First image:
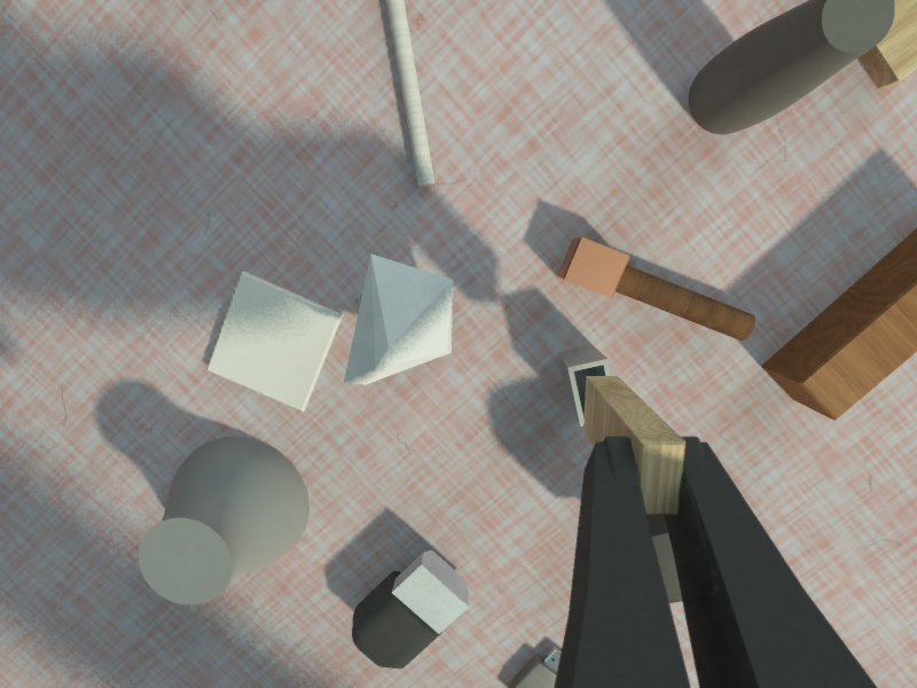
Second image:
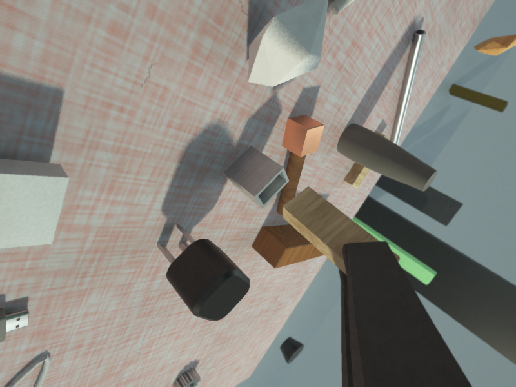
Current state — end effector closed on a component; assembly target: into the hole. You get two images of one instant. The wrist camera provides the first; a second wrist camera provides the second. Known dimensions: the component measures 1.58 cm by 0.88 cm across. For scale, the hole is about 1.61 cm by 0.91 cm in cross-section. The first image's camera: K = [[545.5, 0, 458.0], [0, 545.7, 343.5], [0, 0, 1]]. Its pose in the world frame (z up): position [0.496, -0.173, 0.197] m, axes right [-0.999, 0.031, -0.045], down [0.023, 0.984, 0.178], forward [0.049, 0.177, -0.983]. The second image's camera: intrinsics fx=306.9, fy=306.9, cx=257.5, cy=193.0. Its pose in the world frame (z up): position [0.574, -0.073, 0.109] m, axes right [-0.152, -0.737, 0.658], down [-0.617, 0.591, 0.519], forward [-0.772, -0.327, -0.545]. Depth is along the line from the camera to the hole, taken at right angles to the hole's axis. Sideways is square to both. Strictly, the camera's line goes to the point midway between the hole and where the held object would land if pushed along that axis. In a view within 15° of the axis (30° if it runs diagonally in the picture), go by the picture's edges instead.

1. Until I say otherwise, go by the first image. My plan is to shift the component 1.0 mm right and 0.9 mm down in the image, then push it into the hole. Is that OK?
Not yet. Tilt the component's tail end 3° left and 2° up in the image, pivoting on its tip. Roll it 14° counterclockwise, as seen from its tail end. Then make that move, and push it straight in.
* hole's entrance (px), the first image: (593, 393)
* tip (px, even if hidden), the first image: (600, 402)
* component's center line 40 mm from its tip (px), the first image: (648, 464)
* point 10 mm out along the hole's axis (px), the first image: (600, 402)
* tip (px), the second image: (295, 201)
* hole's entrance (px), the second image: (272, 188)
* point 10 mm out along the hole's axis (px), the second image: (287, 199)
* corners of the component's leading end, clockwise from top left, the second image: (282, 205), (307, 187), (306, 197), (283, 215)
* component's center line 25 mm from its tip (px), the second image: (338, 237)
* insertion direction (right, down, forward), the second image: [-0.66, -0.52, 0.55]
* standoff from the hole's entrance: 13.8 mm
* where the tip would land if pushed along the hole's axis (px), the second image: (274, 186)
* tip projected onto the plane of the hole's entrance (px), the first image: (590, 390)
